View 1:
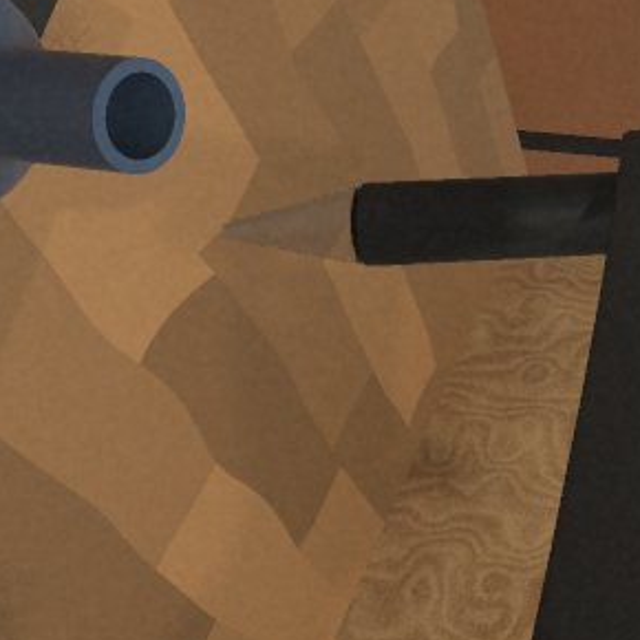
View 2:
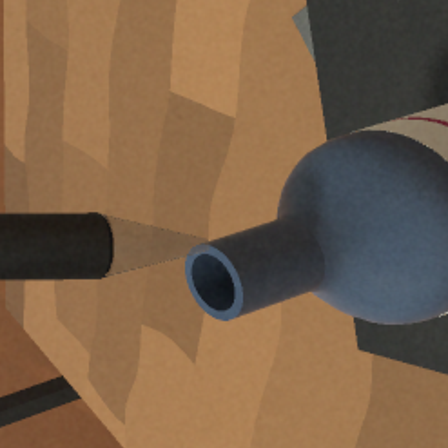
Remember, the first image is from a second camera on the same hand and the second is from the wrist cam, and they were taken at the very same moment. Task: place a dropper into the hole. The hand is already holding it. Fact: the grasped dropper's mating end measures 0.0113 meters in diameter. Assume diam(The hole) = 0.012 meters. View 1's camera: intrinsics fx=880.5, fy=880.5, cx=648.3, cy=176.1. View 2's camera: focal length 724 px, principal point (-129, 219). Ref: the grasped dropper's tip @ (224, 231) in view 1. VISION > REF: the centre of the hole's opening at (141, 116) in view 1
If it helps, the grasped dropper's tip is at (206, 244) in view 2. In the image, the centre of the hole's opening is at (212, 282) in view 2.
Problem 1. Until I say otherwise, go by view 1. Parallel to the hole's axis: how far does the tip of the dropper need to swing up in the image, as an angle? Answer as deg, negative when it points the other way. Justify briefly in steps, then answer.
Tip at (224, 231)
50 mm back along its center line: (578, 214)
If it were straight, that would be at (559, 274)
The difference has a component of 58.4 px up in the image
At about 7.31 px/mm, that's 58.4 / 7.31 = 8.0 mm
Its tail end leans asin(8.0 / 50) = 9° that way, so its tip points down in the image
So: 9

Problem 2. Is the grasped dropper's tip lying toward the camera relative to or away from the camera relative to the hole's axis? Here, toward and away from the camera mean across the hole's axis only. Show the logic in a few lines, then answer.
View 1: tip at (224, 231), hole at (141, 116)
View 2: tip at (206, 244), hole at (212, 282)
Let g be the gap along the axis, d the offset away from view 1's camera, and s the offset downward in view 1
s ≈ 14.5 mm
In view 1 it looks 11.4 mm out along the axis: 0.73 g + 0.68 d - 0.05 s = 11.4
In view 2 it looks -6.6 mm across the axis (down is positive): -0.99 d + 0.11 s = -6.6
Solving: g = 8.9 mm, d = 8.3 mm
So: Away

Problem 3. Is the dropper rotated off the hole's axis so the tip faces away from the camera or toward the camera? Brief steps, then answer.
If it were straight, the dropper would be seen about 52° from end-on
It's seen about 68° from end-on
Its tail end leans 68 - 52 = 16° away from the camera, so its tip points toward the camera
So: Toward
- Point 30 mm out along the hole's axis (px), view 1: (338, 135)
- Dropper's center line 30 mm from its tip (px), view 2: (41, 246)
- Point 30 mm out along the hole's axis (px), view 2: (82, 326)
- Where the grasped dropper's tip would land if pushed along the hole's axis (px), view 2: (247, 231)
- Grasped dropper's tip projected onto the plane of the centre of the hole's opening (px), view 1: (171, 224)
